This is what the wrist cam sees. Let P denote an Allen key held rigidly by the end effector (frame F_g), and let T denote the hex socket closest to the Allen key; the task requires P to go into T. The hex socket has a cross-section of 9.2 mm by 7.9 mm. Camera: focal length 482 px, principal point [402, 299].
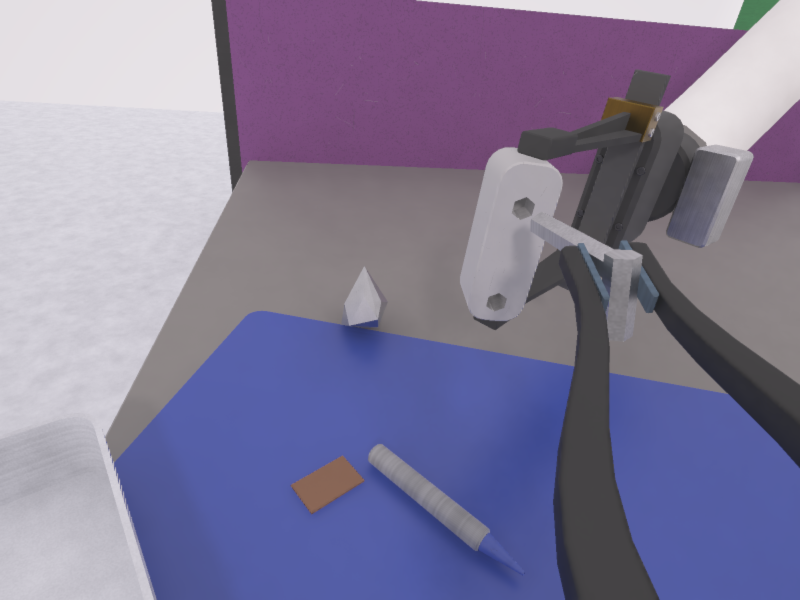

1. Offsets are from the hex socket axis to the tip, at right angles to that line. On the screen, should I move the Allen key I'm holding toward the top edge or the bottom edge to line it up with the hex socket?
bottom

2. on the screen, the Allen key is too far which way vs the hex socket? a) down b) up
b

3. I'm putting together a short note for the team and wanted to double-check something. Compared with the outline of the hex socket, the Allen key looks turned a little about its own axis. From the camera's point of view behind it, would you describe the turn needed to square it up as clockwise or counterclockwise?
Clockwise

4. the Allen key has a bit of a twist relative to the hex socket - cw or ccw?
ccw

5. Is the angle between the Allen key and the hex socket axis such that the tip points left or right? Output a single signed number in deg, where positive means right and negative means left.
-4

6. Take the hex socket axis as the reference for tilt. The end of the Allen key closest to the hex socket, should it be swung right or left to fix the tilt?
It should be swung right.

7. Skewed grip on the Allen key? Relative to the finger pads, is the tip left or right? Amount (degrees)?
Left, 10°

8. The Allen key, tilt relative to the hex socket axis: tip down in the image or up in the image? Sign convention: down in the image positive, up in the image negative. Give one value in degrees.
8

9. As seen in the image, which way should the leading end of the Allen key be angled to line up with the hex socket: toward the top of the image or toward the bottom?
top

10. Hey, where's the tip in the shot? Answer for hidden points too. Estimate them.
[540, 223]

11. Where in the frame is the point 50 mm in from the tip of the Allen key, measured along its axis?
[621, 271]

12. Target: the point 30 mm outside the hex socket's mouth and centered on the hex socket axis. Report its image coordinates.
[548, 241]

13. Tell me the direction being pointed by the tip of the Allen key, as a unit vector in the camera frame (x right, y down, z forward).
[-0.14, -0.38, 0.92]

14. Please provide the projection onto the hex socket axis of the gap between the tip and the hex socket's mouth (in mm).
19 mm

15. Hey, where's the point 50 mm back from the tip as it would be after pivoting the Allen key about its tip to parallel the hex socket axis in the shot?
[600, 298]

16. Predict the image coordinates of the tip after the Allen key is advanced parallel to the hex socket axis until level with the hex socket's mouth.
[525, 204]

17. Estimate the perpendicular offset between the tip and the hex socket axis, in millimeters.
2 mm
